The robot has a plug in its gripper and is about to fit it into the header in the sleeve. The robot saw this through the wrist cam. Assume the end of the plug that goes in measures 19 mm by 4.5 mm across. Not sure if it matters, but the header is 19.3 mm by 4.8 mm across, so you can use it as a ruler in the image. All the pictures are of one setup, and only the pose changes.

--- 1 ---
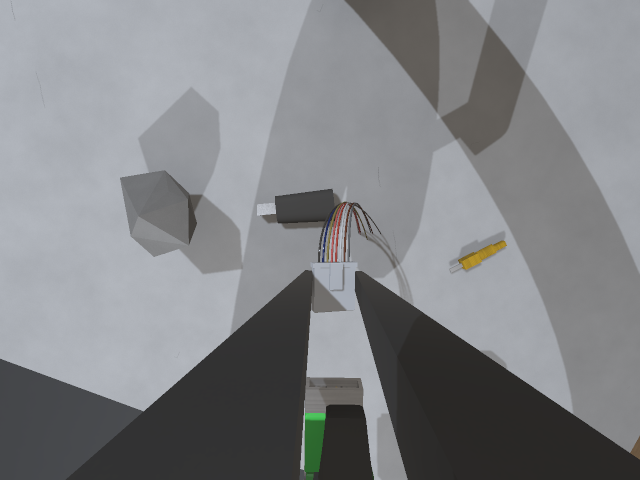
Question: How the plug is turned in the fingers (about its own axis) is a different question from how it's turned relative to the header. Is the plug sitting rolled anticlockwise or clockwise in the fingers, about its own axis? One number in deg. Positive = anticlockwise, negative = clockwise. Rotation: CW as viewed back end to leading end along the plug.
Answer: 16
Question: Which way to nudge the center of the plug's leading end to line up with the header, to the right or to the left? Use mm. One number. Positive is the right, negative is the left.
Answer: 1.0
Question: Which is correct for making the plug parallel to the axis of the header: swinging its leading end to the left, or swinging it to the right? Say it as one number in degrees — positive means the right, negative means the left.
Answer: 0
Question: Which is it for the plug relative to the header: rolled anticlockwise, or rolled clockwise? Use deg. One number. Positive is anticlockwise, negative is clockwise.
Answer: 16

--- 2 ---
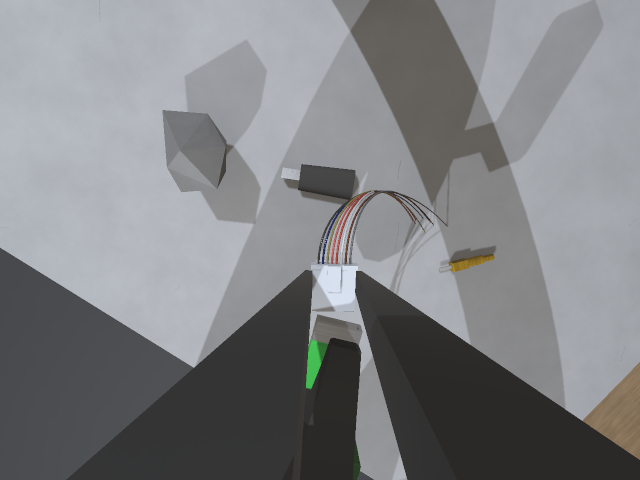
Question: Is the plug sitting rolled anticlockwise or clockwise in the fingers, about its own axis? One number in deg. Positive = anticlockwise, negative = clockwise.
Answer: 0
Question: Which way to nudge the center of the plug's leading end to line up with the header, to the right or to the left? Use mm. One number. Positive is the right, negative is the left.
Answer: 4.7
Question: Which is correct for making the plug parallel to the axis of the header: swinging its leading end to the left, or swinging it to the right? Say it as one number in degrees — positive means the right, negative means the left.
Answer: -13
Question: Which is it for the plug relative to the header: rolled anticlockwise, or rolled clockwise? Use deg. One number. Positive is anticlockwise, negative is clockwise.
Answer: 0
